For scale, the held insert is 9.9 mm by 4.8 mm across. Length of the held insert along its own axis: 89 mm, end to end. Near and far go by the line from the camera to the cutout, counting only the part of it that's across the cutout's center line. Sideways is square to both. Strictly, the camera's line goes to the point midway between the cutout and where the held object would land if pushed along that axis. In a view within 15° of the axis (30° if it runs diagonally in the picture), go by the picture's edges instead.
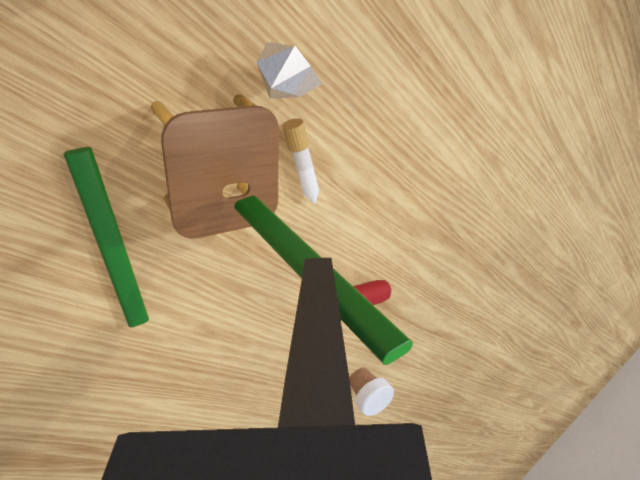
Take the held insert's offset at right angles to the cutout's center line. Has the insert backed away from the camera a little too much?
Yes
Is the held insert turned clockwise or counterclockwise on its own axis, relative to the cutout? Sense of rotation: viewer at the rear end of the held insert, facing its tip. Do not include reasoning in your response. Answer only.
Counterclockwise
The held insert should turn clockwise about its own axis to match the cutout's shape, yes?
Yes
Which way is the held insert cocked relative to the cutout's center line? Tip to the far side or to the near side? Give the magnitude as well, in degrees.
Near side, 3°
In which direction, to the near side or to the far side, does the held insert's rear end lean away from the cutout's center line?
Far side
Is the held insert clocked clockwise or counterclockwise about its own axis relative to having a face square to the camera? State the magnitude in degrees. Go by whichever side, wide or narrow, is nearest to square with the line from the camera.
Clockwise, 30°
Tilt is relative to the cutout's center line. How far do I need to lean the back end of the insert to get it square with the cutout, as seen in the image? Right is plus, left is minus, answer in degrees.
-3°
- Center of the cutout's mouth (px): [236, 190]
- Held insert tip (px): [245, 203]
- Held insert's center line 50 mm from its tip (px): [315, 271]
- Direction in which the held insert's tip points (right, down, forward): [-0.54, -0.48, 0.69]
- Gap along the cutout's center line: 9 mm
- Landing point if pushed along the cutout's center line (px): [237, 193]
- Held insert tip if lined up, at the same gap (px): [244, 200]
